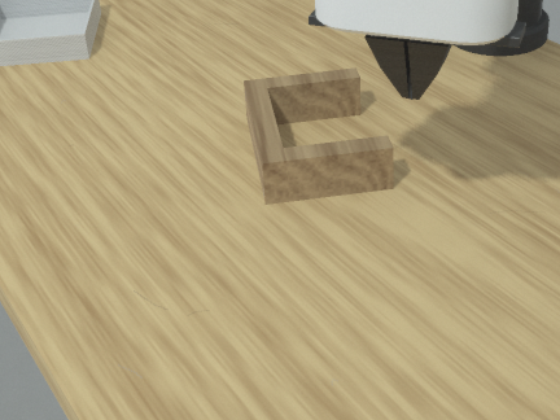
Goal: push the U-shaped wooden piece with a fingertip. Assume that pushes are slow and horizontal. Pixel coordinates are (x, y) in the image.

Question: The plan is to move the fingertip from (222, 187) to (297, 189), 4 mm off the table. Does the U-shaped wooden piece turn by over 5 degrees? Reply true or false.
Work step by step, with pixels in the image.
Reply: In the image, it goes mostly right.
The center of mass is at (297, 133). Projected to the push's height, it's at (298, 148).
The push's line passes below the center of mass.
Pushing right, below the center of mass, turns it counterclockwise.
Answer: true
